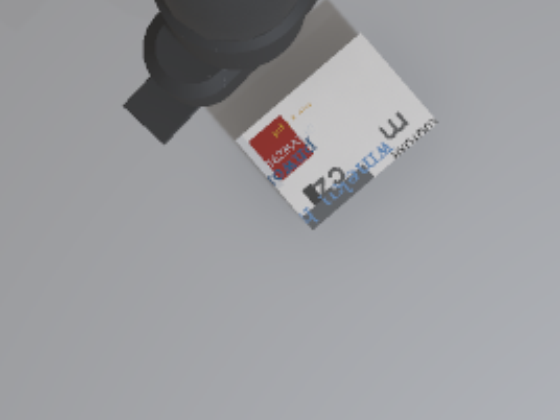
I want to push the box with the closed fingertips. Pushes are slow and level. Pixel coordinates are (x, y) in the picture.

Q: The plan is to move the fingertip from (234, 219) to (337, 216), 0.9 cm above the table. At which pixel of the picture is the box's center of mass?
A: (335, 132)

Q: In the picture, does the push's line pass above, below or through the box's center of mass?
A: Below it

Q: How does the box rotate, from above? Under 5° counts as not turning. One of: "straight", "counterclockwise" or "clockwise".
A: counterclockwise
